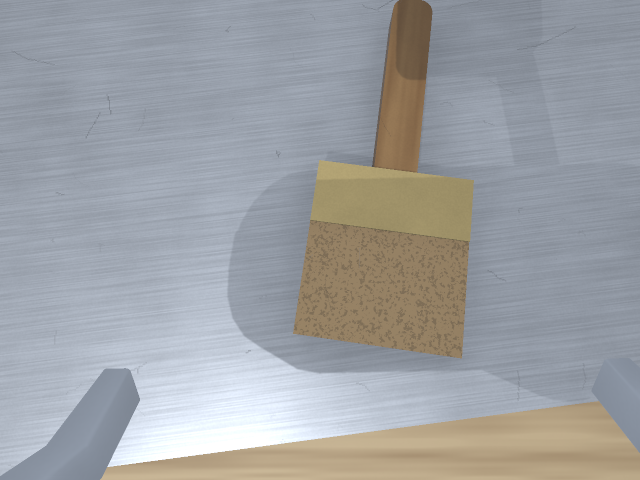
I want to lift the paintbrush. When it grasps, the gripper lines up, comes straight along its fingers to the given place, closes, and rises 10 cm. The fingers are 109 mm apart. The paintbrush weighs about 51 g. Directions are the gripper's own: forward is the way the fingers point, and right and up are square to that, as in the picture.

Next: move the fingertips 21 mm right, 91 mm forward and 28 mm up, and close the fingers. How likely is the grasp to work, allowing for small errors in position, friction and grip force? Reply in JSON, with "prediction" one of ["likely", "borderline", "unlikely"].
{"prediction": "borderline"}

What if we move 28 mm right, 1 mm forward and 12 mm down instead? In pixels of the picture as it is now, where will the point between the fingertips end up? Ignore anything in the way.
[474, 409]

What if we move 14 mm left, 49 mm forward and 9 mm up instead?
[308, 248]
